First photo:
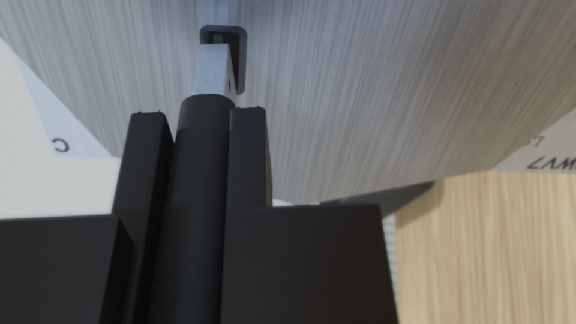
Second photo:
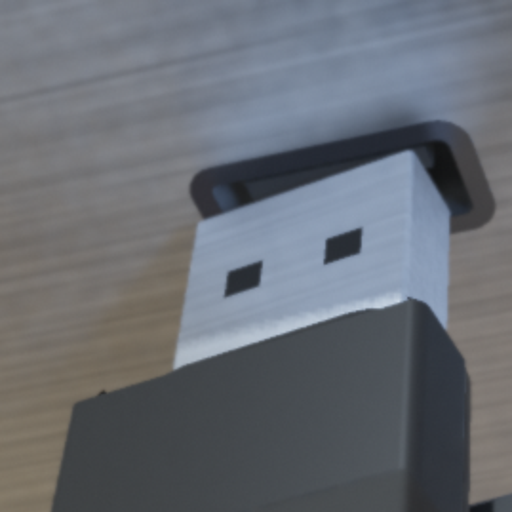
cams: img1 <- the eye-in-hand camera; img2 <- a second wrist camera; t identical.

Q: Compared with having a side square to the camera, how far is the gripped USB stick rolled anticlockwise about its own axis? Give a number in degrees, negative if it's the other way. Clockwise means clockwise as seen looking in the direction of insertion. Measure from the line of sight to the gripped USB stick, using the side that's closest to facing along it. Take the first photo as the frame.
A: 12

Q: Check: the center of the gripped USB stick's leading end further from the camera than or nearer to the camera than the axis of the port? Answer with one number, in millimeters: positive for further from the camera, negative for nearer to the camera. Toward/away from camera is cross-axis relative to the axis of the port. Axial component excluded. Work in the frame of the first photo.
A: 1

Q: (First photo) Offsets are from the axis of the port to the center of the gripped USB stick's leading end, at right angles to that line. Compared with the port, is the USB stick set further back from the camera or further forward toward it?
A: Further back

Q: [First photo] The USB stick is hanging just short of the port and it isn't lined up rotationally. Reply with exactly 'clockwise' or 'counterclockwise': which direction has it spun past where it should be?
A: counterclockwise

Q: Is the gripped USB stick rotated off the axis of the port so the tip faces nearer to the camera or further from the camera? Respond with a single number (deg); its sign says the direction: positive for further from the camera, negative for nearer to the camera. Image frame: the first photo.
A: 1
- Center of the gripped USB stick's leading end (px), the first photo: (219, 72)
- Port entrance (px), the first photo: (223, 62)
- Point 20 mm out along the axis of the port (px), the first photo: (217, 160)
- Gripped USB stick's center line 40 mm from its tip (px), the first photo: (195, 312)
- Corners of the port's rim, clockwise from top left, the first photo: (206, 30), (240, 32), (238, 90), (208, 89)
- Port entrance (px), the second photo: (343, 199)
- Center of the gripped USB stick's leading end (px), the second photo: (324, 216)
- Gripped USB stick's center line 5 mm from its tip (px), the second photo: (317, 285)
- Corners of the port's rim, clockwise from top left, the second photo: (208, 186), (446, 136), (476, 211), (248, 257)
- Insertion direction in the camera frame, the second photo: [-0.03, -0.79, 0.61]
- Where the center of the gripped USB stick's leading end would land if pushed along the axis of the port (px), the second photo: (326, 193)
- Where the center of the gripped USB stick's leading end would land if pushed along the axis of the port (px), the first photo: (219, 65)
